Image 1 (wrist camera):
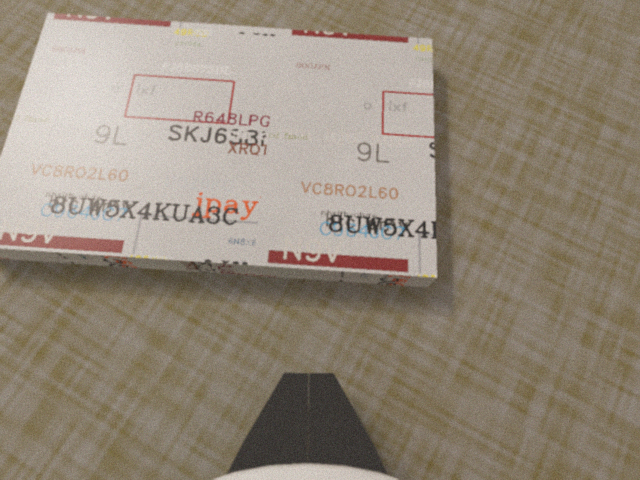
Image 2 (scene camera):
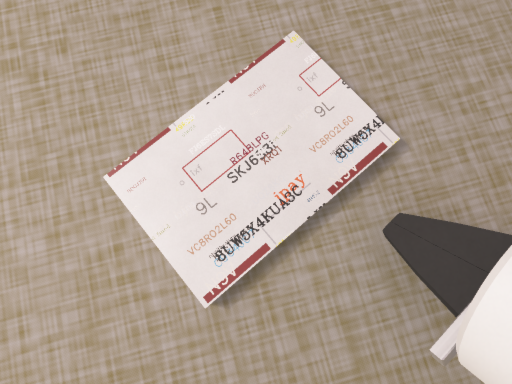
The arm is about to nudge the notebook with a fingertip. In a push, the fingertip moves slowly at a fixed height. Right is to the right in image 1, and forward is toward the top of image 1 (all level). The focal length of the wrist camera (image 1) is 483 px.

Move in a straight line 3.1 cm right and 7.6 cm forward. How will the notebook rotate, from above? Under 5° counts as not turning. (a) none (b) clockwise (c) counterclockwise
c

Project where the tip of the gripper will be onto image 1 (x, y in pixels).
(396, 160)

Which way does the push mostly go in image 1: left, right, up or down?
up

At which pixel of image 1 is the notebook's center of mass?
(226, 142)
